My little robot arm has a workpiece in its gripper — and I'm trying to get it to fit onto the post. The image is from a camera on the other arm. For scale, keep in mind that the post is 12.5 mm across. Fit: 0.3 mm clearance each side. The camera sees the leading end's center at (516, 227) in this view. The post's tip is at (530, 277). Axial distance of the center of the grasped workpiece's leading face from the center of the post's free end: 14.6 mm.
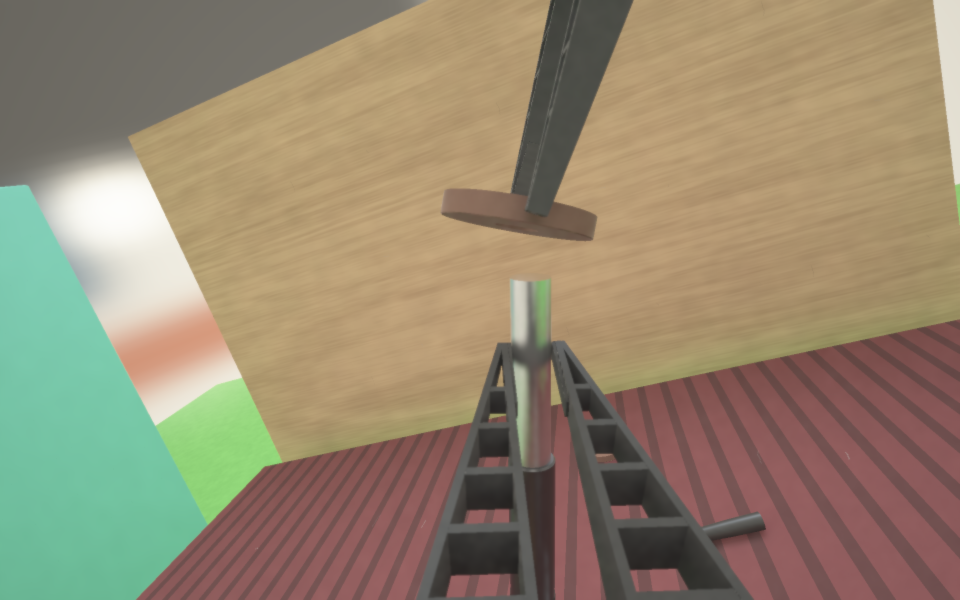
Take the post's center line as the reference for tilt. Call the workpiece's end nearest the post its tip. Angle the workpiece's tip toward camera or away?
away

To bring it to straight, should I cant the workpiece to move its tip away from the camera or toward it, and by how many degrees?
Tip away from the camera, 10.5°

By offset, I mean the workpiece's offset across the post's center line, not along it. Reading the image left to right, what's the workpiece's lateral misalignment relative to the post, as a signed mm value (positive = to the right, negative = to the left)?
-4.1 mm

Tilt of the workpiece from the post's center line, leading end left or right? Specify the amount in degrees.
left, 10.9°
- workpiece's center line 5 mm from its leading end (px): (519, 210)
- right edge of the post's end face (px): (551, 276)
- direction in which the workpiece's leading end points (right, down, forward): [-0.17, 0.98, 0.08]
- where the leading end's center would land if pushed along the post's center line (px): (516, 276)
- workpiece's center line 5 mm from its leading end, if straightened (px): (515, 210)
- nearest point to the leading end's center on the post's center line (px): (530, 227)
